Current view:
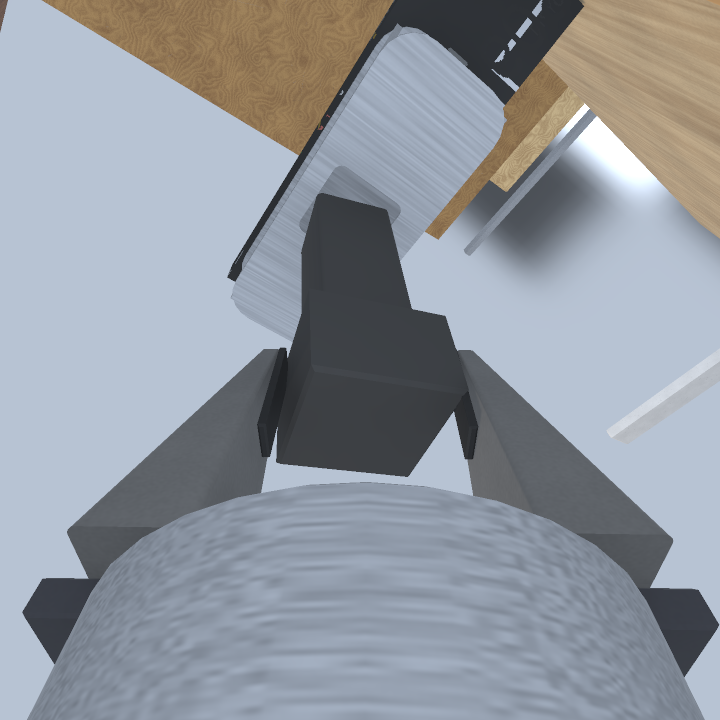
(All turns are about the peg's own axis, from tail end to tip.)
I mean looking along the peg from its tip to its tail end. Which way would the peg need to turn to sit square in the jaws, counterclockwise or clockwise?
clockwise

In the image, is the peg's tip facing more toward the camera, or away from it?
away

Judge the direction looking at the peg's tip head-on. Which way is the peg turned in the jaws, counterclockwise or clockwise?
counterclockwise

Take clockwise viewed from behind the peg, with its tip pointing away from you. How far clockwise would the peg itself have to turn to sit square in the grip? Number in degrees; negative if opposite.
-18
